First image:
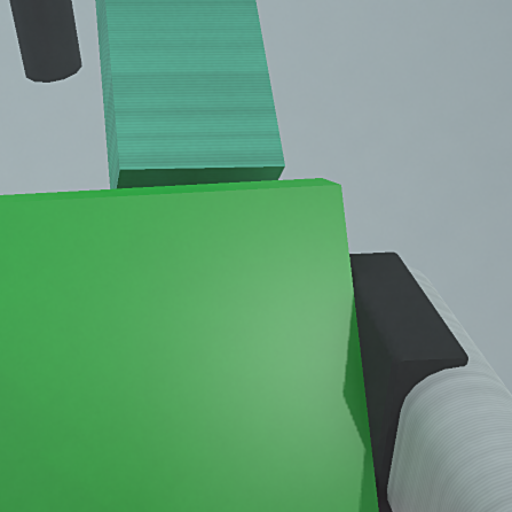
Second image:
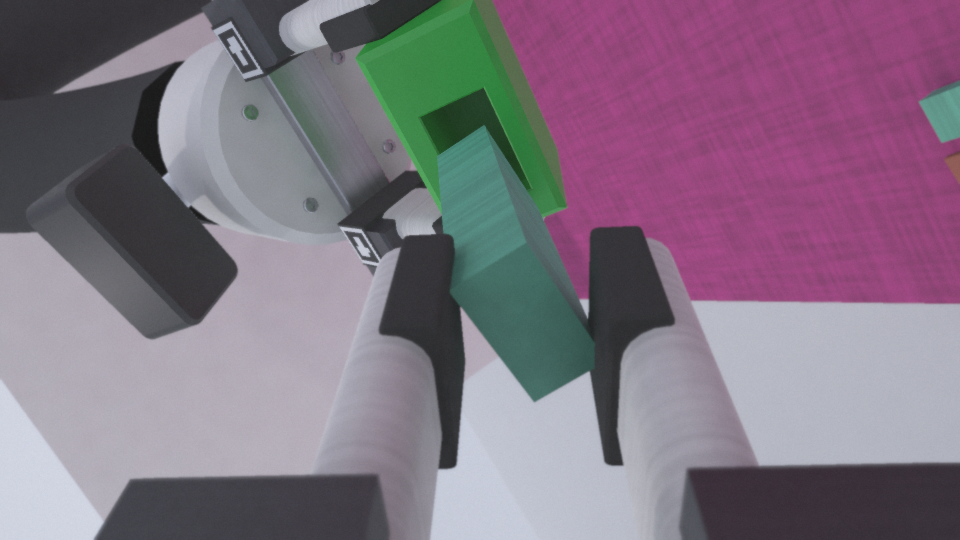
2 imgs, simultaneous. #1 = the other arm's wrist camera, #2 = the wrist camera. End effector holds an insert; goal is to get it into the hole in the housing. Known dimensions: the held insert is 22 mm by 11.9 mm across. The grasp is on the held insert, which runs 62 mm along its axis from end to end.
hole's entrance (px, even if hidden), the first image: (157, 222)
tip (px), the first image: (194, 191)
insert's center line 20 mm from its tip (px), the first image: (180, 73)
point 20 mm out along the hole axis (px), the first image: (150, 89)
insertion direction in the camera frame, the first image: [0.03, 0.97, -0.24]
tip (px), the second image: (488, 182)
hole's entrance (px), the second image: (477, 154)
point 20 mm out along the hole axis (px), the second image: (473, 192)
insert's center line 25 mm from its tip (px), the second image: (500, 224)
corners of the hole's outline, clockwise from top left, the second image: (419, 117), (483, 88), (531, 188), (471, 213)
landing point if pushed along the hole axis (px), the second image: (488, 174)
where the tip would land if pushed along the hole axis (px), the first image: (196, 221)
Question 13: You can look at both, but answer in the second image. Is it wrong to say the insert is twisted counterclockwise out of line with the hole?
No
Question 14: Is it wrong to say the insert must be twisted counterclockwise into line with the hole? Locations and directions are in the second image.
Yes
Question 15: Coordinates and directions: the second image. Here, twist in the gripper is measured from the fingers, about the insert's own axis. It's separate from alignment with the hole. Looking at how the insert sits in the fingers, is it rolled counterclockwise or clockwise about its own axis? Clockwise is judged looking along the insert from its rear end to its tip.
counterclockwise
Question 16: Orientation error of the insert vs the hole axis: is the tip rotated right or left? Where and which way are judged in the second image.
left
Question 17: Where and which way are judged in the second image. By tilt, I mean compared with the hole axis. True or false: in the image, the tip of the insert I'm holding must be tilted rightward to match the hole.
True
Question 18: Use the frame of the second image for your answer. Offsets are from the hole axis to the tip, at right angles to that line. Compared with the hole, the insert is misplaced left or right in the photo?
Right
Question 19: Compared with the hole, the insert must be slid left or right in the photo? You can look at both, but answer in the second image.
Left
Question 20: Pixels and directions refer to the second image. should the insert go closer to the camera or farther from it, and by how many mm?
closer to the camera, 4.5 mm
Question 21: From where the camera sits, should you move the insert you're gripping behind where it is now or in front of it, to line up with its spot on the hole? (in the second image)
In front
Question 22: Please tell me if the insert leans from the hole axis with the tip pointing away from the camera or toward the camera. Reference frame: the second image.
away
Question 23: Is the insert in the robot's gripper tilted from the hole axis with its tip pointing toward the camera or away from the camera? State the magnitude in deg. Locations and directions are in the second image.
6° away
